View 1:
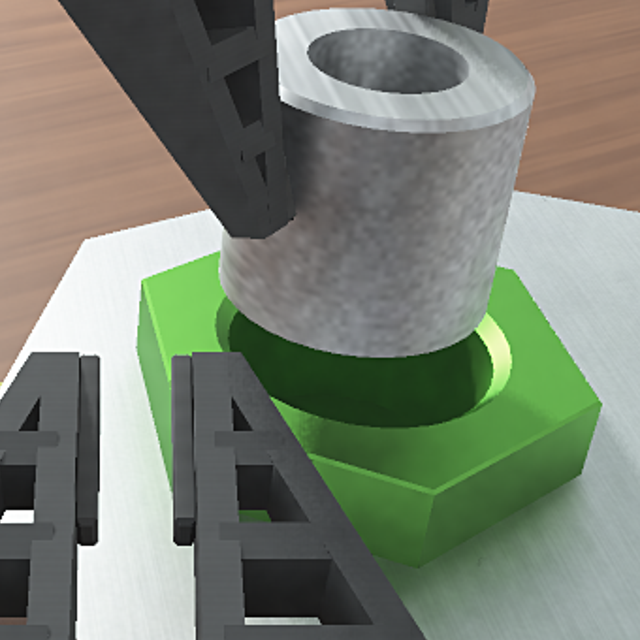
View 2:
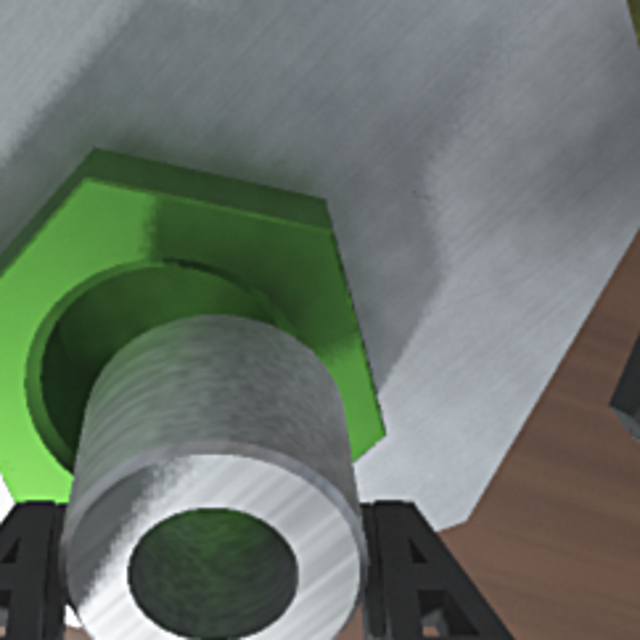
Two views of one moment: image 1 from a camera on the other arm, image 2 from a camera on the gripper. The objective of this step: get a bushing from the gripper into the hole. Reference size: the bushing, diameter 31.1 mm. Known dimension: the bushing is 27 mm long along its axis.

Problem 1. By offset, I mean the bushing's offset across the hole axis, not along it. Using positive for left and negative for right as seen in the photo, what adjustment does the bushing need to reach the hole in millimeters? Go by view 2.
+6.2 mm

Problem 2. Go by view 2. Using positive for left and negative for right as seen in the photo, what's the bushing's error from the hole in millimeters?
-6.2 mm

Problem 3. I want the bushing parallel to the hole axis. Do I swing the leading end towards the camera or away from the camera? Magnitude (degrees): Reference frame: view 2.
away, 1°

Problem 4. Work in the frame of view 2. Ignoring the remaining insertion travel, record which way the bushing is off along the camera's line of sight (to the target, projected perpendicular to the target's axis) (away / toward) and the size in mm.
Toward, 0.8 mm

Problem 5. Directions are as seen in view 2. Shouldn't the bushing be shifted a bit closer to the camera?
No
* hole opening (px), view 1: (362, 336)
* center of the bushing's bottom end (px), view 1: (352, 281)
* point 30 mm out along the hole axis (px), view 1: (402, 115)
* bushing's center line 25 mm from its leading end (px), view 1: (384, 81)
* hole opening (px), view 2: (167, 392)
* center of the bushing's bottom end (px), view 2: (215, 433)
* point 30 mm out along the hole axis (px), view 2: (156, 528)
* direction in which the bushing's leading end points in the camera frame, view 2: [0.01, -0.55, 0.83]
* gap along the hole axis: 11.1 mm
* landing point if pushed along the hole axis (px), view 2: (216, 388)
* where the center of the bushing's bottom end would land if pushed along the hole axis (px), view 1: (338, 359)

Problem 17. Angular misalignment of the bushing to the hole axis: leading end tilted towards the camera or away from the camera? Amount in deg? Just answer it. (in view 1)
towards, 1°

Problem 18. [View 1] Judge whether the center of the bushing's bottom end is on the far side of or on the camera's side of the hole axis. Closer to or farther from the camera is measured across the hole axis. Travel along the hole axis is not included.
camera's side

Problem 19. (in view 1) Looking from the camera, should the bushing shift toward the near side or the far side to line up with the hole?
Far side
